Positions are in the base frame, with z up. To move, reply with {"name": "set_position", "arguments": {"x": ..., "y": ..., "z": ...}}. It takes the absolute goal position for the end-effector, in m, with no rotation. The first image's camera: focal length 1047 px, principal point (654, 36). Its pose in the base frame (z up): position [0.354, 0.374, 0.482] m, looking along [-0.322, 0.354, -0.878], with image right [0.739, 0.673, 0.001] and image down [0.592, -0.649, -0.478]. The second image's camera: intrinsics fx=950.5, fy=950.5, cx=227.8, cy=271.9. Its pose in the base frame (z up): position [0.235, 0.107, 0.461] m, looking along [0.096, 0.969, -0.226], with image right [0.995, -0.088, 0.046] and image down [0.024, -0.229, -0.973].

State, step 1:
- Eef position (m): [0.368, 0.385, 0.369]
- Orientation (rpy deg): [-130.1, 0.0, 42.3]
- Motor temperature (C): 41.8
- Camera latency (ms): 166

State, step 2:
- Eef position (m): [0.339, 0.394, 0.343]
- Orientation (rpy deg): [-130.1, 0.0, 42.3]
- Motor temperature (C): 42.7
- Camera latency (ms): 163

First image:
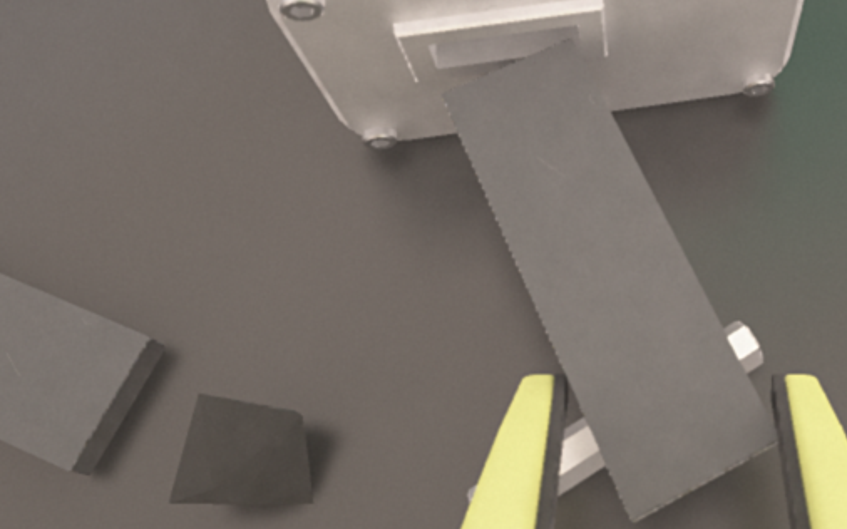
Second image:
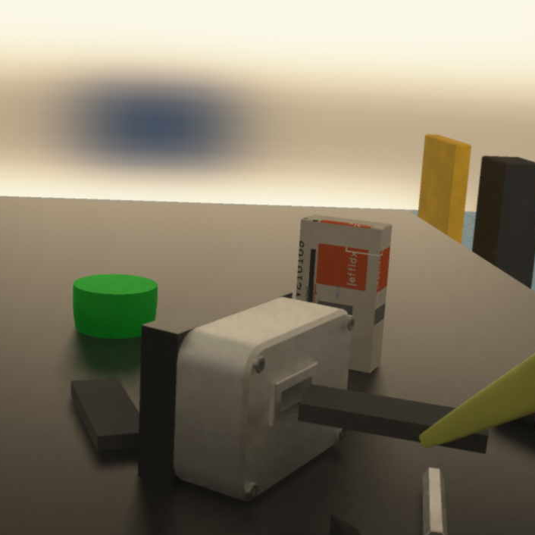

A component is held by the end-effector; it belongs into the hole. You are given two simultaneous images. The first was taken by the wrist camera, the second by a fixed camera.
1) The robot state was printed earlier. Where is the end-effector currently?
[0.339, 0.394, 0.343]
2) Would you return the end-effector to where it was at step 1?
{"name": "set_position", "arguments": {"x": 0.368, "y": 0.385, "z": 0.369}}
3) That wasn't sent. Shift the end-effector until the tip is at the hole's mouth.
{"name": "set_position", "arguments": {"x": 0.337, "y": 0.396, "z": 0.345}}
